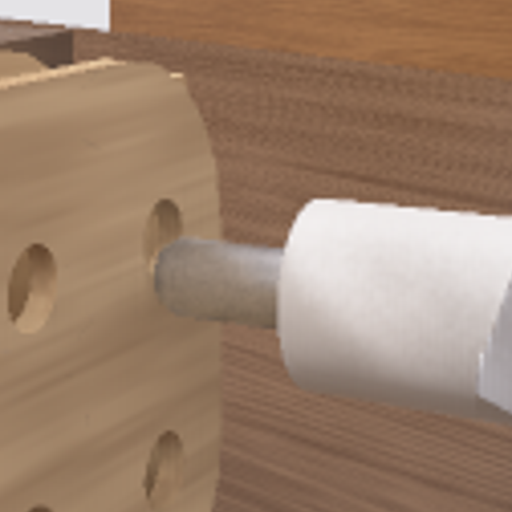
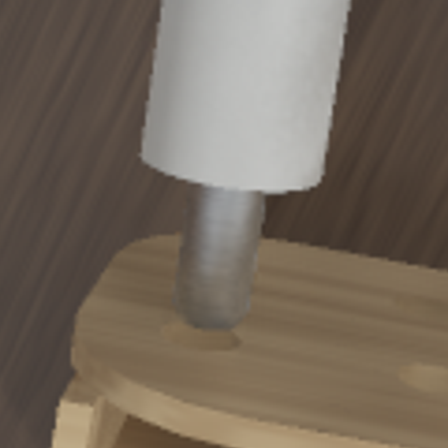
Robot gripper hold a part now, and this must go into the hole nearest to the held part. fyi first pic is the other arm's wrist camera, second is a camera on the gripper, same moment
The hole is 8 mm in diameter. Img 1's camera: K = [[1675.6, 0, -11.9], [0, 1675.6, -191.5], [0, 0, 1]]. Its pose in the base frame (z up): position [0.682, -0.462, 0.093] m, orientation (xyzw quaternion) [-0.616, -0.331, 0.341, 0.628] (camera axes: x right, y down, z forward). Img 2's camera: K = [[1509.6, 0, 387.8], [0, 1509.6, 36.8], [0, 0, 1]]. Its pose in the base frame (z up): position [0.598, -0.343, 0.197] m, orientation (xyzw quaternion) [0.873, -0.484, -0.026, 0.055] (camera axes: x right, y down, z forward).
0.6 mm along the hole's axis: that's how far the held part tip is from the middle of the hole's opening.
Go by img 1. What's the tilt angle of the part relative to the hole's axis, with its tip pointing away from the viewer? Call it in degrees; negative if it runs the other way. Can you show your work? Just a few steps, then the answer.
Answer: If it were straight, the part would be seen about 61° from end-on
It's seen about 63° from end-on
Its tail end leans 63 - 61 = 2° away from the viewer, so its tip points toward the viewer
Answer: -2
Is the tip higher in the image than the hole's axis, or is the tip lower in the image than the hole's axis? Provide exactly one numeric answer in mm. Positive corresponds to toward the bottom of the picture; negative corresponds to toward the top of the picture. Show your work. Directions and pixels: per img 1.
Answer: Tip at (167,274), hole at (163,238)
Gap along the axis ≈ 0.6 mm
Pushed straight in, it lands at (162,273)
Its miss has a component of 34.4 px toward the bottom of the picture
Scale that way ≈ 10.11 px/mm
Offset = 34.4 / 10.11 = 3.4 mm
Answer: +3.4
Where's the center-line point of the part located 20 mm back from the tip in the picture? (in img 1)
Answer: (354,299)
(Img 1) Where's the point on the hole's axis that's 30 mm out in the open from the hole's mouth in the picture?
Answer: (449,282)
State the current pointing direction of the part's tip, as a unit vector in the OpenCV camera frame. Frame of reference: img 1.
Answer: [-0.83, 0.04, 0.56]
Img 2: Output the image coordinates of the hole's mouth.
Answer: (200,336)
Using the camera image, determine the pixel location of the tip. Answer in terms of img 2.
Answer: (208,319)
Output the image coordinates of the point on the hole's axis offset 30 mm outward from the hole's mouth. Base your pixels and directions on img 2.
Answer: (256,39)
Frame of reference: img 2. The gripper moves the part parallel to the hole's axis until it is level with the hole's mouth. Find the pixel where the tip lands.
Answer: (207,325)
